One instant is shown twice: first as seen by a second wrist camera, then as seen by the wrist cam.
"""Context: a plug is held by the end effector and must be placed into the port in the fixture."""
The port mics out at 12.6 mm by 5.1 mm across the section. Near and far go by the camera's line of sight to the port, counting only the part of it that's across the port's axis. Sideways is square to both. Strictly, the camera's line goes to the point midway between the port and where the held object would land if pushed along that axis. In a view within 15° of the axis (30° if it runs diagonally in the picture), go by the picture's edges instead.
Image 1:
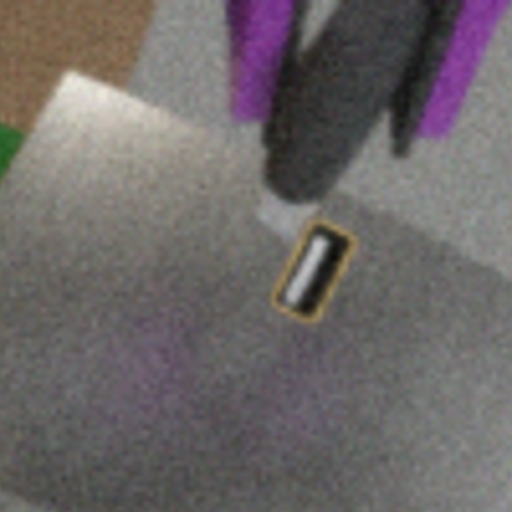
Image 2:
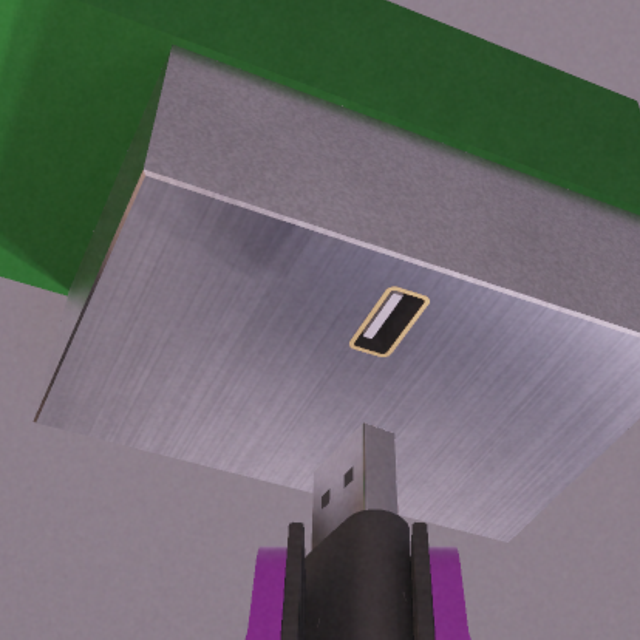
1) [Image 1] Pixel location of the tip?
(301, 191)
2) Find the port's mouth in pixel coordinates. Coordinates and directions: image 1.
(314, 270)
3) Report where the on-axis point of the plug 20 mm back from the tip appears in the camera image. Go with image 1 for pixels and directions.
(333, 111)
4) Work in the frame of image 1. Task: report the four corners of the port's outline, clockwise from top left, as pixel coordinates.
(316, 221), (354, 240), (312, 320), (273, 302)
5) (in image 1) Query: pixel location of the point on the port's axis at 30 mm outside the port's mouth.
(360, 170)
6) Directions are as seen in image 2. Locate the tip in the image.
(353, 452)
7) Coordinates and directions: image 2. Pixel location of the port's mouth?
(388, 322)
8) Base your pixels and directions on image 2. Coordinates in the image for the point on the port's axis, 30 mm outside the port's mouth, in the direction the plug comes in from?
(394, 522)
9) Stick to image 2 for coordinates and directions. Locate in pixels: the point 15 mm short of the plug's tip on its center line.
(353, 569)
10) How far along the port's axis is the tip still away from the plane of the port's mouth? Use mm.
21.2 mm
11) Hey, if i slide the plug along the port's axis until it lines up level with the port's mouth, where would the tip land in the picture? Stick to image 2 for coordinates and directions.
(353, 318)
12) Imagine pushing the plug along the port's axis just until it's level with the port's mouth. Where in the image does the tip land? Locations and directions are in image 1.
(274, 260)
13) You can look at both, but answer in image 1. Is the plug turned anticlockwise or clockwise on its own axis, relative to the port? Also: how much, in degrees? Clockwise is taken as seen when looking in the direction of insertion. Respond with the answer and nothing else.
6° clockwise
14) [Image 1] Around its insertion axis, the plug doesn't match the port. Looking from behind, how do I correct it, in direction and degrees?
Counter-clockwise by 6°
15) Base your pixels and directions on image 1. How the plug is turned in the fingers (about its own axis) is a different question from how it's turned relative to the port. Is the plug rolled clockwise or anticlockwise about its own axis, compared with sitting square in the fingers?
Clockwise
